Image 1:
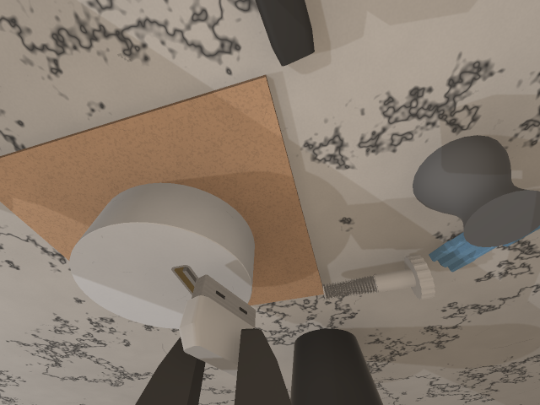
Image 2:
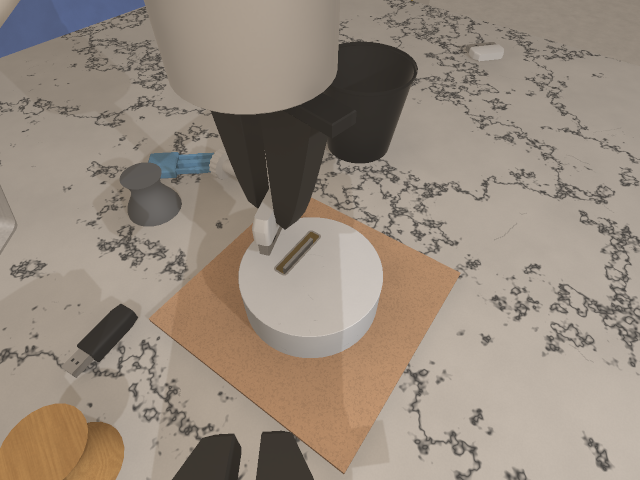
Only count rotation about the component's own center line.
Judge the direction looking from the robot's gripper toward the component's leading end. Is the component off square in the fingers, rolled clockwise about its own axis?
no
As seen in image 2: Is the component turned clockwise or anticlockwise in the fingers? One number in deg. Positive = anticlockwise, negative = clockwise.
28
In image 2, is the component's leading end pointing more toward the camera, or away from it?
away
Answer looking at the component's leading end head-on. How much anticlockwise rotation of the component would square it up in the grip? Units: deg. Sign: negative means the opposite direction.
28
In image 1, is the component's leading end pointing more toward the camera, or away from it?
away
